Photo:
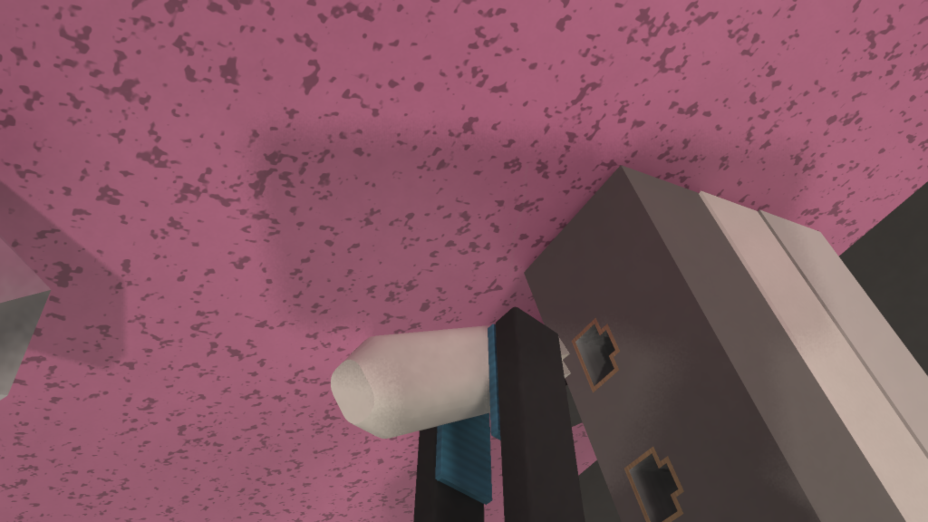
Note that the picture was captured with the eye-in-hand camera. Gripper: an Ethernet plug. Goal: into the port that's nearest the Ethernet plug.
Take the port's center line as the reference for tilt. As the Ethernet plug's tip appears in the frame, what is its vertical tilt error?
Tip tilted up

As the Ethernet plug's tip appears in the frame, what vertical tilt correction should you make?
Tip tilted down

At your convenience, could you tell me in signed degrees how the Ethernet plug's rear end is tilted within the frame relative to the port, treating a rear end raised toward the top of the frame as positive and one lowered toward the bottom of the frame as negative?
-9°

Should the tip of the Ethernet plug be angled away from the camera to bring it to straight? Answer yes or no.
no

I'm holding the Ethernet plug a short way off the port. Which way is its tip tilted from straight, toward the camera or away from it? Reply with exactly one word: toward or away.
away

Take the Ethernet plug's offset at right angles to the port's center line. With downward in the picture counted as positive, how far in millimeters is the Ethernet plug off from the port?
+2.3 mm
